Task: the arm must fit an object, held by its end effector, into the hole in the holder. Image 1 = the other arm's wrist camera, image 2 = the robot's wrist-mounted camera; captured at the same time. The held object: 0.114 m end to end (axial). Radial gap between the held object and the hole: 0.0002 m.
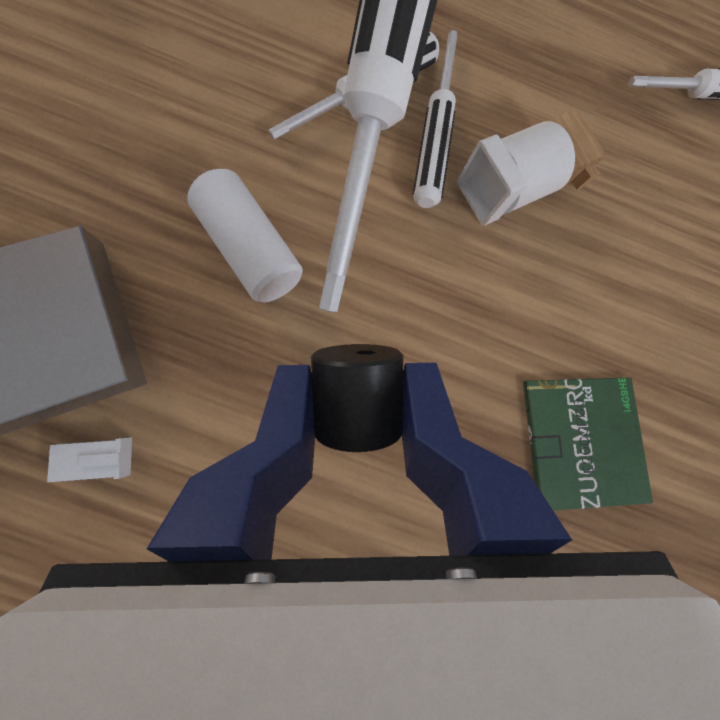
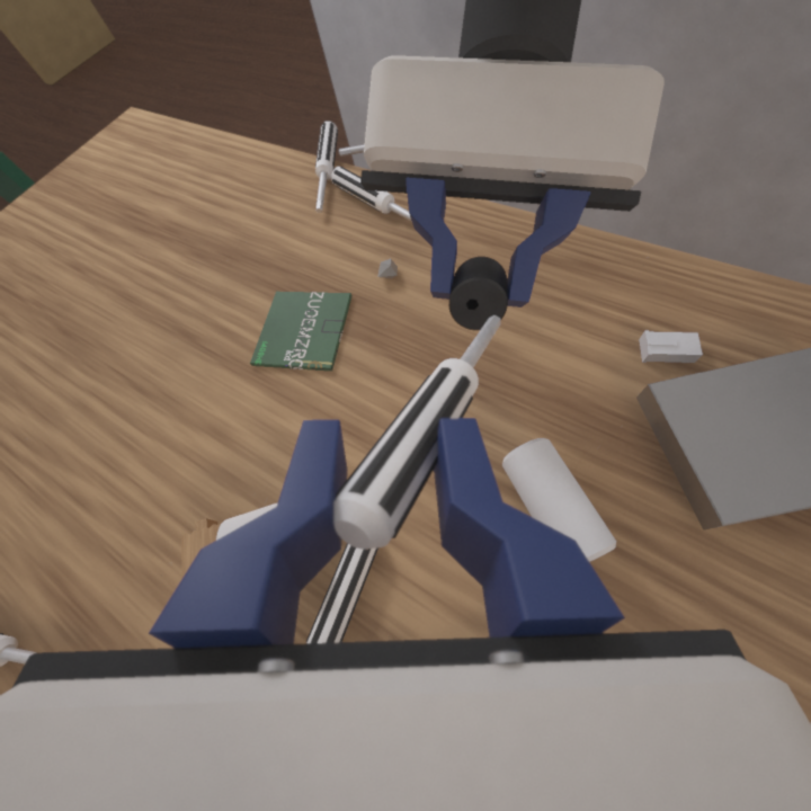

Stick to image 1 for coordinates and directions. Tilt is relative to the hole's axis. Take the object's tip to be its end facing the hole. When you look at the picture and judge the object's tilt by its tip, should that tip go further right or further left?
The tip should go further right.
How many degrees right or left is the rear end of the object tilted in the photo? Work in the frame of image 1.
15° right.
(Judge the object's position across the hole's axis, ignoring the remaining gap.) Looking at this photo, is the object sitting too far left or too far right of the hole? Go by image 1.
It's sitting too far left.
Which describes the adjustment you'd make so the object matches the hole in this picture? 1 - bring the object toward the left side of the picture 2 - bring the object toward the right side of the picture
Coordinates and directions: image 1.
2
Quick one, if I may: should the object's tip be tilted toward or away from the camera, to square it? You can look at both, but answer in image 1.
Toward
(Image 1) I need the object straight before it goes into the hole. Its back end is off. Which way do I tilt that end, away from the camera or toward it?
Away from the camera.
